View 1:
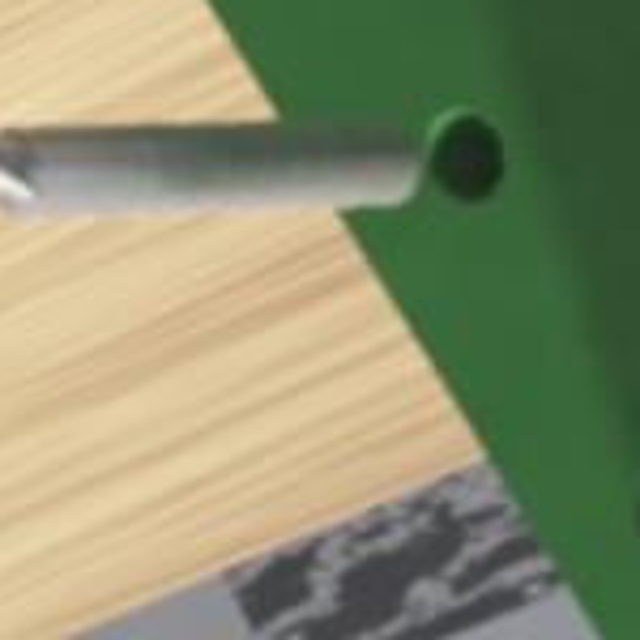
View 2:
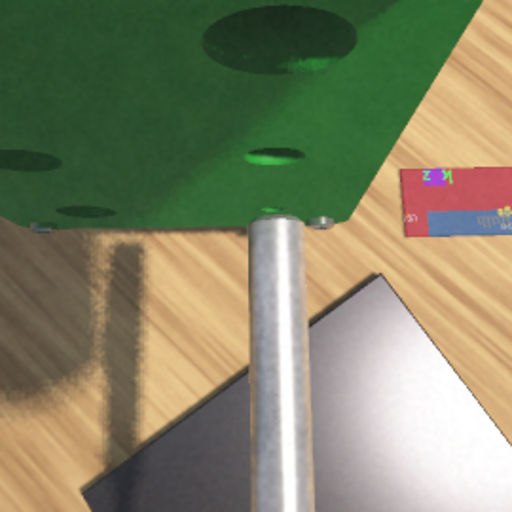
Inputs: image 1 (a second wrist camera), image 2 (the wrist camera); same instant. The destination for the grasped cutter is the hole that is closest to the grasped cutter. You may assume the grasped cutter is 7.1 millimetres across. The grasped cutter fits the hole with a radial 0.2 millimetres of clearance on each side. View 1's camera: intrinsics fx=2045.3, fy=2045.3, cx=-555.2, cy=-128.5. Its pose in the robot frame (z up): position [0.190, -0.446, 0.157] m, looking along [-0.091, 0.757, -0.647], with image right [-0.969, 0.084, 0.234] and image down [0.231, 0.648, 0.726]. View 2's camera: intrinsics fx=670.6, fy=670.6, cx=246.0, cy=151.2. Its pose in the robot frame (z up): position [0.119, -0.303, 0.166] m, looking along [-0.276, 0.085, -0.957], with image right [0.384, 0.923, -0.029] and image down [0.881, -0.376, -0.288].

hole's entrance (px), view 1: (464, 157)
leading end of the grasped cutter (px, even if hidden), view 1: (391, 160)
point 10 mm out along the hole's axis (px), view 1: (373, 159)
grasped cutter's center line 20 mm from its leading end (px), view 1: (199, 166)
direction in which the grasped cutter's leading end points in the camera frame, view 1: [0.93, 0.03, 0.37]
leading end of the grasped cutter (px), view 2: (275, 219)
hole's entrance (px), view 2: (274, 156)
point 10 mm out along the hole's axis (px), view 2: (276, 233)
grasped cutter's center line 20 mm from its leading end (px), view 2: (280, 387)
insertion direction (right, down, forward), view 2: [-0.01, -0.96, 0.29]
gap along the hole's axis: 8.2 mm
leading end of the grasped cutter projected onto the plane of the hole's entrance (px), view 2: (274, 156)
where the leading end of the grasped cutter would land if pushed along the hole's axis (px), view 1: (465, 158)
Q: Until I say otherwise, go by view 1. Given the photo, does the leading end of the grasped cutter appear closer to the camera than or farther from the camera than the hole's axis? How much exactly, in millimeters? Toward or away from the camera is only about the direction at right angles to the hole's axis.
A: 0.1 mm closer
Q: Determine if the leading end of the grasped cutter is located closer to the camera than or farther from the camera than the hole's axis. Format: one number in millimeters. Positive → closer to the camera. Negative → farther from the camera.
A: 0.1
